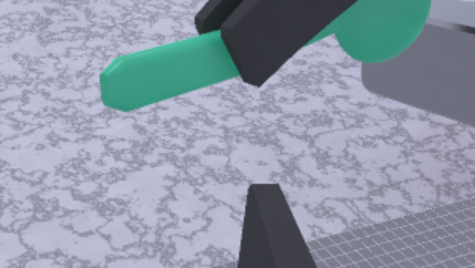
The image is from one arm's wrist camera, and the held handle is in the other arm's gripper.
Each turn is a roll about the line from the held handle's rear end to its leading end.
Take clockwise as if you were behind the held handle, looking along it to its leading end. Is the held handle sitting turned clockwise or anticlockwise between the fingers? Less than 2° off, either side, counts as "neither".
Clockwise

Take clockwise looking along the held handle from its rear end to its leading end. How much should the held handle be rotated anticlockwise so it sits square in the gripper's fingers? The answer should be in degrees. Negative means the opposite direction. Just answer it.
+7

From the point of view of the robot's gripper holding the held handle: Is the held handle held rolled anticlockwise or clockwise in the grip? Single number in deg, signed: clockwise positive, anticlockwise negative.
+7
